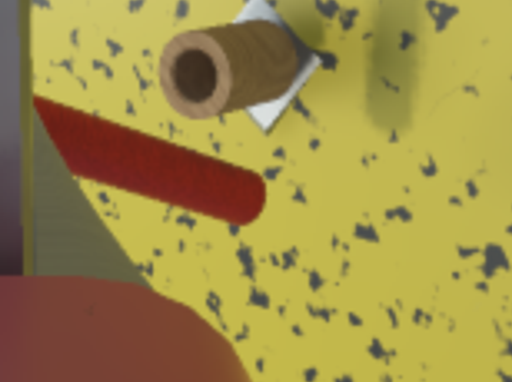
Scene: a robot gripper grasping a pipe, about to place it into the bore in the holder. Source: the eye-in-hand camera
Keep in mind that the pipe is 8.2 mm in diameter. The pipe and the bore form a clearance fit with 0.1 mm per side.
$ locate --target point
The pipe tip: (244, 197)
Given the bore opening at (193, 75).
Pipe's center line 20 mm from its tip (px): (146, 165)
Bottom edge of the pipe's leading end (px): (244, 225)
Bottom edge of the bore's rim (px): (201, 102)
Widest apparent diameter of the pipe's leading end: 57 px
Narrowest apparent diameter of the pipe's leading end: 43 px
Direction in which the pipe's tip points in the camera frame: [0.73, 0.27, 0.62]
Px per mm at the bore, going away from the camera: 5.2
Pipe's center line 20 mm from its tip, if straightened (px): (156, 228)
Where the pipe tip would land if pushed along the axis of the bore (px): (274, 187)
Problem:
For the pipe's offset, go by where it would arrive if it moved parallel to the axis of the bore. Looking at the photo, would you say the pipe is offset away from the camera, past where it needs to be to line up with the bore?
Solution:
No
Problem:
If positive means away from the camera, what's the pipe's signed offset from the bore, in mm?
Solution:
-8.7 mm
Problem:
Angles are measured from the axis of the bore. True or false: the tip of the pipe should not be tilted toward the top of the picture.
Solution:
False
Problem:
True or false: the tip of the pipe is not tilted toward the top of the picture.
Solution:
True
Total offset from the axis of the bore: 21.2 mm
